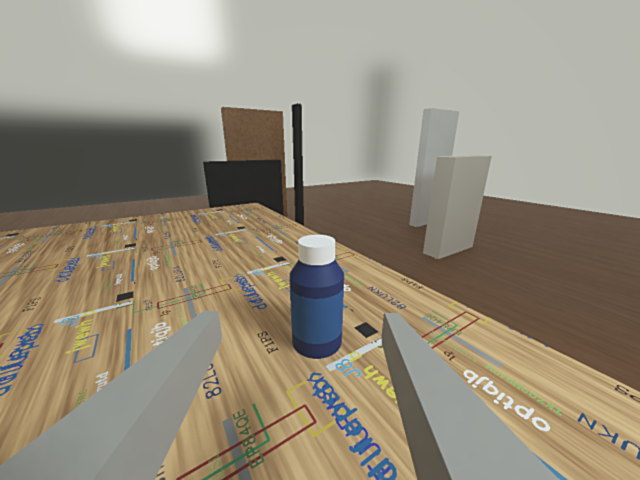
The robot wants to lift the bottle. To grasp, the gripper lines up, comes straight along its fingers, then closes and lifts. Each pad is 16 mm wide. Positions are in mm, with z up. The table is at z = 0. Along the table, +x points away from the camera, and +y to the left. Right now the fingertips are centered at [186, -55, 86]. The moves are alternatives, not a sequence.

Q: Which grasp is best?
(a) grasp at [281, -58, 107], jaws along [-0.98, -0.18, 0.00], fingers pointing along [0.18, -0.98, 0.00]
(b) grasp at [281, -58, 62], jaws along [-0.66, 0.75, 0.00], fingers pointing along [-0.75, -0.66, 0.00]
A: (b)
